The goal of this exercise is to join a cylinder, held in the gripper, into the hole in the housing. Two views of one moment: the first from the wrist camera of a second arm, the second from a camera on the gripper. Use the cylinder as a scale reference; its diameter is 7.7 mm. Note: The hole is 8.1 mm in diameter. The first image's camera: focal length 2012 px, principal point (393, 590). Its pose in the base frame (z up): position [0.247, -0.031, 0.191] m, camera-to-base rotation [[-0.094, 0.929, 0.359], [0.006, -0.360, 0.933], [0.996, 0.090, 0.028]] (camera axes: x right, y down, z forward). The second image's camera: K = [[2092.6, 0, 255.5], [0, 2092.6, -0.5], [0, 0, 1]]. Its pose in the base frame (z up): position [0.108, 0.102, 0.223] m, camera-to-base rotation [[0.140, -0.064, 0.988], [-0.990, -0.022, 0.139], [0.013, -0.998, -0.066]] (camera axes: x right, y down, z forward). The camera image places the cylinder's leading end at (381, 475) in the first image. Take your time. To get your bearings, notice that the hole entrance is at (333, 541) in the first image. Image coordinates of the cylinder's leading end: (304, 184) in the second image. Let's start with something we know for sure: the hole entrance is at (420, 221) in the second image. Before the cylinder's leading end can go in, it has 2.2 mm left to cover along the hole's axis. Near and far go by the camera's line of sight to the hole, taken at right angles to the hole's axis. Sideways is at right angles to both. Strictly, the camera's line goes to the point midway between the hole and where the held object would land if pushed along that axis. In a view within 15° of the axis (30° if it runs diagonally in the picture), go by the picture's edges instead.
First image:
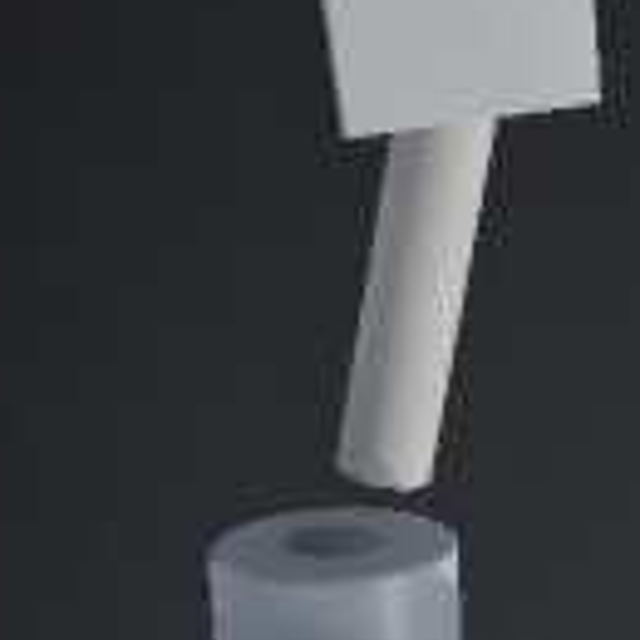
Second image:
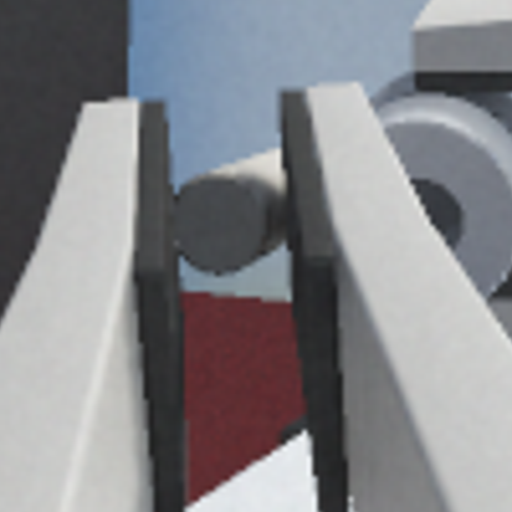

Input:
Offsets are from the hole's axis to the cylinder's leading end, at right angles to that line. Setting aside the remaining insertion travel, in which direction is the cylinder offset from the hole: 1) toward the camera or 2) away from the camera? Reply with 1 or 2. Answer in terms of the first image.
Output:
2
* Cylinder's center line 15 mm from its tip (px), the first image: (414, 293)
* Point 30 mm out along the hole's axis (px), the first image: (311, 140)
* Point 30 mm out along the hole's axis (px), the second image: (378, 335)
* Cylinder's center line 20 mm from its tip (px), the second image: (265, 201)
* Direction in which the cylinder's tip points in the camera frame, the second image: [0.18, 0.01, 0.98]
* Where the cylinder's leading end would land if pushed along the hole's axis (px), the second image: (308, 177)
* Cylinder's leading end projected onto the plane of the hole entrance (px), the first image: (383, 501)
